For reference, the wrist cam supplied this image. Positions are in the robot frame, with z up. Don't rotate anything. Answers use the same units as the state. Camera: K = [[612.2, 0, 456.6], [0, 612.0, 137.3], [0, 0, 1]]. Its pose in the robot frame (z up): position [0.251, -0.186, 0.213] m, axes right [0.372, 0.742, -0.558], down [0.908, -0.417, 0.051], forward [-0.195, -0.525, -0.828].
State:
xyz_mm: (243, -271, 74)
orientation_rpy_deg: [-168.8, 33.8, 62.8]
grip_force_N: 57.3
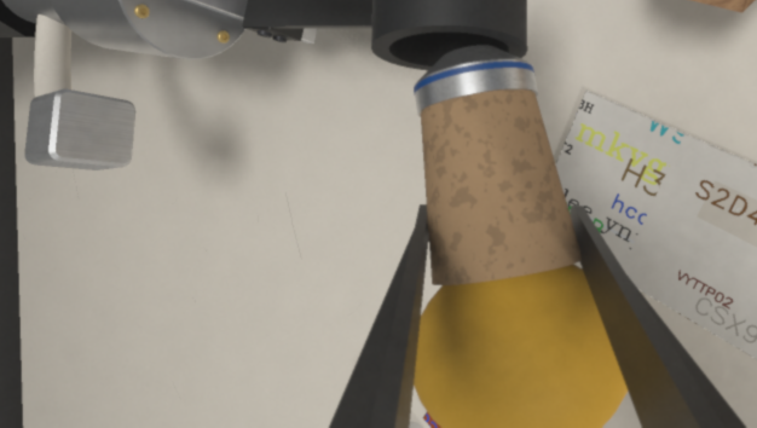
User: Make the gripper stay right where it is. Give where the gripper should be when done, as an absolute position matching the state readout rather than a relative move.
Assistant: (243, -271, 74)
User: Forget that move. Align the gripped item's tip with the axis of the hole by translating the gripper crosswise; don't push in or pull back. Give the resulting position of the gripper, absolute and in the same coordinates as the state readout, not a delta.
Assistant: (241, -277, 74)
